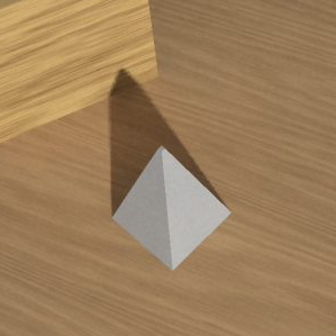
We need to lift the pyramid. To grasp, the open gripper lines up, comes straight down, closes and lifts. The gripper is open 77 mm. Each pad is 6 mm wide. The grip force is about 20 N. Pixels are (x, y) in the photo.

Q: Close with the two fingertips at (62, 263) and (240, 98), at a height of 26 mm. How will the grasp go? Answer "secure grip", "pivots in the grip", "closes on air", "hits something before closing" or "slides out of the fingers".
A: secure grip
